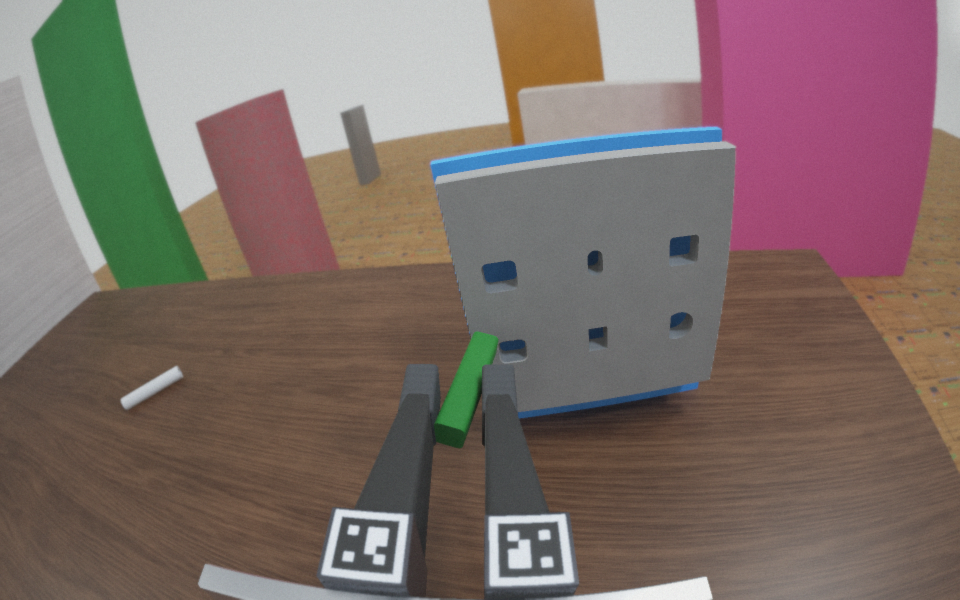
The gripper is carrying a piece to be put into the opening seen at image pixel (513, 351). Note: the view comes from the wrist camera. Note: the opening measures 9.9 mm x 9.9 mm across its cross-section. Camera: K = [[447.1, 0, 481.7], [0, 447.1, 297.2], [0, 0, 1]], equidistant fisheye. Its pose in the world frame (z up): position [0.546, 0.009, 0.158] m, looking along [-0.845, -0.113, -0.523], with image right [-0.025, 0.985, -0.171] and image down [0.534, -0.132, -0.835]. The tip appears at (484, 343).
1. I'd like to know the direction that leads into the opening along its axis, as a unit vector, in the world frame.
[-1.00, -0.03, 0.00]
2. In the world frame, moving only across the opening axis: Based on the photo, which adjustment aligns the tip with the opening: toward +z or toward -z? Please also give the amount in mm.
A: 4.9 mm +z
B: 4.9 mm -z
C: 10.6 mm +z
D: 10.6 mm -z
D
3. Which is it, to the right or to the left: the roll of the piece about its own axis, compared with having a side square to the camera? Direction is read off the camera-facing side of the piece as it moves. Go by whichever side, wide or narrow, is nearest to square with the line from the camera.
Left
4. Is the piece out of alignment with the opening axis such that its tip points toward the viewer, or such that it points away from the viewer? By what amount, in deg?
1° toward
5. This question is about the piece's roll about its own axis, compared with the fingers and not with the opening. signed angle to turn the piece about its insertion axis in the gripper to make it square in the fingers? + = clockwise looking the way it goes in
-7°
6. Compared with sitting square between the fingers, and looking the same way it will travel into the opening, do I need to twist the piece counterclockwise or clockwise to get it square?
counterclockwise
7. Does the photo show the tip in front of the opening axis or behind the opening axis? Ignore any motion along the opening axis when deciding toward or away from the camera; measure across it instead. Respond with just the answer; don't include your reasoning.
In front
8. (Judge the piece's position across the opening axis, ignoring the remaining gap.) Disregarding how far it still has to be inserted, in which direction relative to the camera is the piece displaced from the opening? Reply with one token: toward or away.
toward
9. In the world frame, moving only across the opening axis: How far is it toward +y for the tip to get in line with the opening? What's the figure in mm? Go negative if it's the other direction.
8.8
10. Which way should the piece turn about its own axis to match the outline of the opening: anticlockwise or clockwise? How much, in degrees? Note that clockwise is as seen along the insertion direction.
17° anticlockwise
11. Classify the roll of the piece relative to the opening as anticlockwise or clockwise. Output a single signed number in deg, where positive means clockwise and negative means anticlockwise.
17
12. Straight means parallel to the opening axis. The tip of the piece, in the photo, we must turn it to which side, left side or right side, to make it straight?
left
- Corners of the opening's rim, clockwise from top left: (497, 343), (524, 339), (527, 359), (501, 363)
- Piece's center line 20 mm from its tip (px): (469, 382)
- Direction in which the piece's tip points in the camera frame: [0.24, -0.54, 0.81]
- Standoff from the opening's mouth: 6.5 mm
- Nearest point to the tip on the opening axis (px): (514, 363)
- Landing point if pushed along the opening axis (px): (484, 332)
